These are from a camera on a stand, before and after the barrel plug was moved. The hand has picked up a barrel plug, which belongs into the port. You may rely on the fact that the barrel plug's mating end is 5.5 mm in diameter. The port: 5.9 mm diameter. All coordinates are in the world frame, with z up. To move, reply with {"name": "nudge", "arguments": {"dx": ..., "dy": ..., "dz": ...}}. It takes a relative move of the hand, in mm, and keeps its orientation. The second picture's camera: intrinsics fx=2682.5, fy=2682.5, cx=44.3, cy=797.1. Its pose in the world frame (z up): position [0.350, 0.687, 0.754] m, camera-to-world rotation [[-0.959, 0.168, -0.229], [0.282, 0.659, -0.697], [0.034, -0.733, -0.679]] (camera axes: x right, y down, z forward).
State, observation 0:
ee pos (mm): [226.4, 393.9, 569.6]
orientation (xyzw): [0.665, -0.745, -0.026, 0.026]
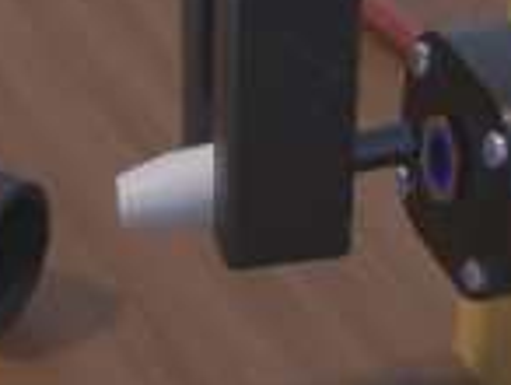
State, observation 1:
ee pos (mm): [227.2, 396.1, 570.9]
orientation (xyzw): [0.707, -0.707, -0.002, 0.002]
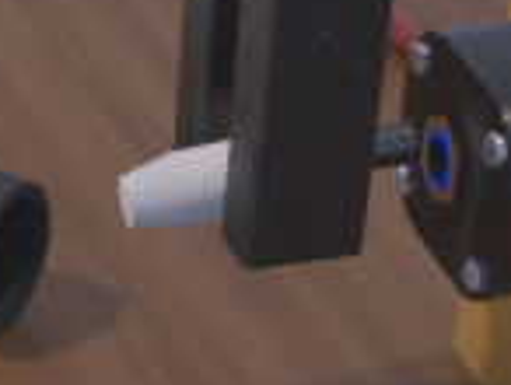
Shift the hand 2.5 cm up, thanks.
{"name": "nudge", "arguments": {"dx": 0.0, "dy": 0.0, "dz": 25.0}}

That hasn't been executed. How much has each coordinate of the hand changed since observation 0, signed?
[0.8, 2.2, 1.3]
